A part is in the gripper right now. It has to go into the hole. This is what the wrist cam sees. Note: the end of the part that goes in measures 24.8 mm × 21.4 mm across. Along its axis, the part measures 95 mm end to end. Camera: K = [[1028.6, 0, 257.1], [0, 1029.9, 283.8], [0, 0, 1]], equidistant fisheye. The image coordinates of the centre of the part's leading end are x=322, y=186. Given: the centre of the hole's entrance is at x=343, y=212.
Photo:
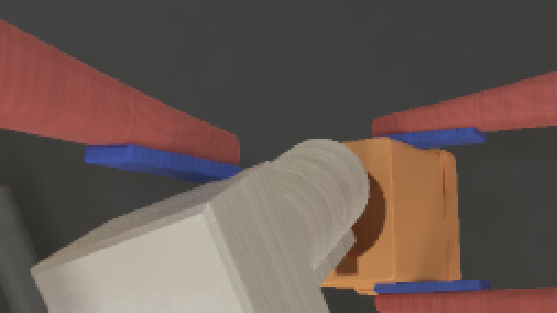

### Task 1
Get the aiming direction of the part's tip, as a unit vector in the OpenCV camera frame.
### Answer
[0.30, -0.31, 0.90]

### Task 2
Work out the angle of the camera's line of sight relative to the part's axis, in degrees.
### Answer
19 deg

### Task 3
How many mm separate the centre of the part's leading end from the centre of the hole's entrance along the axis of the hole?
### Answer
10 mm

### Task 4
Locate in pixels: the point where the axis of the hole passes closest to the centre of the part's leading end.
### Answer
x=319, y=207

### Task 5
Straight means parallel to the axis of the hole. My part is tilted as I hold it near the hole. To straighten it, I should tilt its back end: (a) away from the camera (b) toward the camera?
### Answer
a

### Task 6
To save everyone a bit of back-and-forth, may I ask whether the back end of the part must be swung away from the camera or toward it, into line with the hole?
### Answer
Away

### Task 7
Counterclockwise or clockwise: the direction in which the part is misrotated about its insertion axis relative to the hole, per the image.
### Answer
counterclockwise

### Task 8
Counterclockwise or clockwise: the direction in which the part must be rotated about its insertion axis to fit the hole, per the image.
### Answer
clockwise

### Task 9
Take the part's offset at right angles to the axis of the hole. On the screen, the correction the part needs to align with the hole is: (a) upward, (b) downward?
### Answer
(b) downward

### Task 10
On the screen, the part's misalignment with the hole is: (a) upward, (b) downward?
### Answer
(a) upward

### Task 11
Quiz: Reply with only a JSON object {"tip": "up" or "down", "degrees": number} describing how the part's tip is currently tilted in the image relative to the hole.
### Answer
{"tip": "up", "degrees": 16}
